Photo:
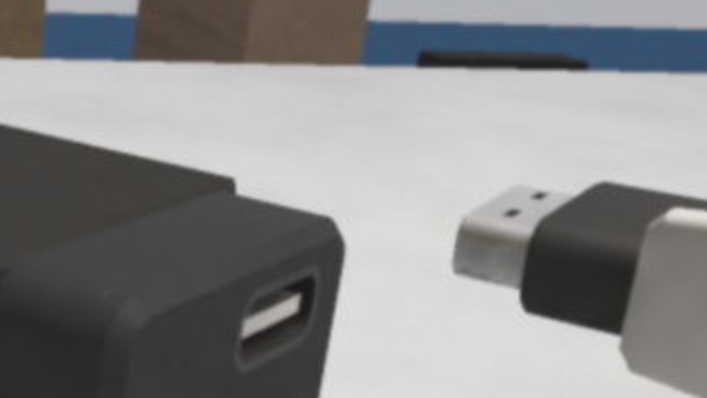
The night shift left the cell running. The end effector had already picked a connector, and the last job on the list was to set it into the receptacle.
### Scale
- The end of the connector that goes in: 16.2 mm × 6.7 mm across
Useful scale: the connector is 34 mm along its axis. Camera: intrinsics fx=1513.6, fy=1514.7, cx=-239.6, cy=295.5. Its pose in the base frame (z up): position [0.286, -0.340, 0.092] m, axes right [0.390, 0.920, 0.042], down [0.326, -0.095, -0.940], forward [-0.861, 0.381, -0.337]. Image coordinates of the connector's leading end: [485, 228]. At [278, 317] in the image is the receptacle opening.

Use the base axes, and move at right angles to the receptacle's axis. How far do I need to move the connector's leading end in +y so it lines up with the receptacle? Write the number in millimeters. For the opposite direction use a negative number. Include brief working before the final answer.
Move down in the image ≈ 14.5 mm, along [0.12, -0.28, -0.95]
Move away from the camera ≈ -5.0 mm, along [-0.37, 0.88, -0.30]
y: 14.5 × -0.28 + -5.0 × 0.88 = -8.5 mm
=> -8.5
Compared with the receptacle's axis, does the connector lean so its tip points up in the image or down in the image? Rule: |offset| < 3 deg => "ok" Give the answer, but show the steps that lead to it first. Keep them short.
Tip at [485, 228]
10 mm back along its center line: [589, 250]
If it were straight, that would be at [589, 252]
The difference has a component of 1.5 px up in the image
At about 10.3 px/mm, that's 1.5 / 10.3 = 0.1 mm
Its rear end leans asin(0.1 / 10) = 1° that way, so its tip points down in the image
=> ok
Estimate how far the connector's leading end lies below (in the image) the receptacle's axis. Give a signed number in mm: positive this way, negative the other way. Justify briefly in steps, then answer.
Tip at [485, 228], receptacle at [278, 317]
Gap along the axis ≈ 16.2 mm
Pushed straight in, it lands at [334, 193]
Its miss has a component of 134.3 px up in the image
Scale that way ≈ 9.24 px/mm
Offset = 134.3 / 9.24 = 14.5 mm
=> -14.5
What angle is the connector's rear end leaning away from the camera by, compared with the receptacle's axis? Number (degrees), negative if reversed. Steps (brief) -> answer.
If it were straight, the connector would be seen about 74° from end-on
It's seen about 72° from end-on
Its rear end leans 74 - 72 = 2° toward the camera, so its tip points away from the camera
=> -2
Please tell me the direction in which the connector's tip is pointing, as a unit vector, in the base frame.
[-0.93, -0.37, -0.02]
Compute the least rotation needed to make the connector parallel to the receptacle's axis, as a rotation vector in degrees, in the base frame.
[0, 1, 1]
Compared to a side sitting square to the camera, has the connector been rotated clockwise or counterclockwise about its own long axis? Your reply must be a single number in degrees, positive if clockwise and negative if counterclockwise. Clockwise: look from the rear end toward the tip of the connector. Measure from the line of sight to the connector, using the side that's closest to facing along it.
-19
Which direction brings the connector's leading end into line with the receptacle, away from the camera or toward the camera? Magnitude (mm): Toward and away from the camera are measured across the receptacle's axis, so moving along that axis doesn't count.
toward, 5.0 mm
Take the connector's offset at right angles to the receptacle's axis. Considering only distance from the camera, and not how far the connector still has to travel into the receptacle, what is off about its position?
It is too far from the camera
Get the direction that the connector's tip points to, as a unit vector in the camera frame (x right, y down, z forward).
[-0.70, -0.25, 0.67]
